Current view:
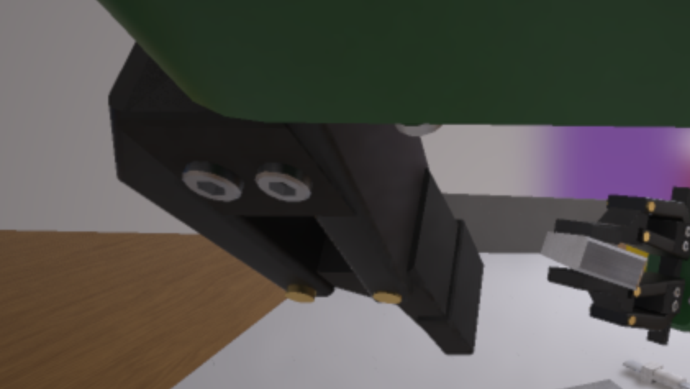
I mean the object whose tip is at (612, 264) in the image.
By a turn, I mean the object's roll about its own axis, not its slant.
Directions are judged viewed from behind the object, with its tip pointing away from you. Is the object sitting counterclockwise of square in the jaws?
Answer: Yes
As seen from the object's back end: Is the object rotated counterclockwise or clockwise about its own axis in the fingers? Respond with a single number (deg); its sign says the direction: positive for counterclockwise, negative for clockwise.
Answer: 10
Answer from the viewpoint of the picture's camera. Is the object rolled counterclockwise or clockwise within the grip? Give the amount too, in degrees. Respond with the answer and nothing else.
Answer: 10° clockwise
